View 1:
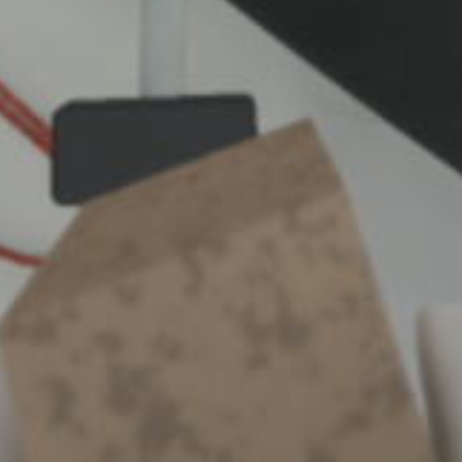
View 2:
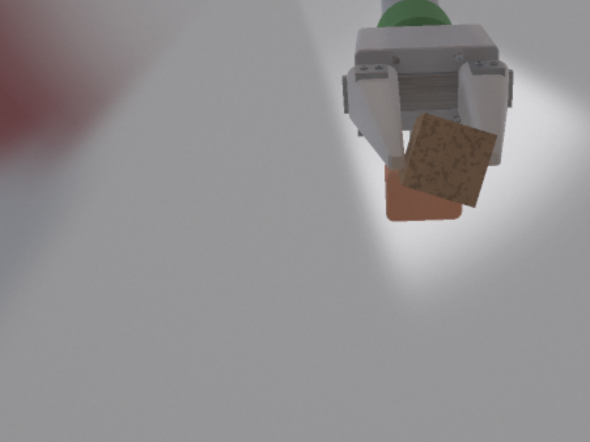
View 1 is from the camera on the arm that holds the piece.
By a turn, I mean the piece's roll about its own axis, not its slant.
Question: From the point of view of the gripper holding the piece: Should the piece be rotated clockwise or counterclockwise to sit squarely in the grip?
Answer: Clockwise
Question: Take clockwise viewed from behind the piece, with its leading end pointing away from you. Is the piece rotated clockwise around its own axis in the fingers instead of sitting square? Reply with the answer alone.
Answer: No
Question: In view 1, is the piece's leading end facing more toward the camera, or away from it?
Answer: Away
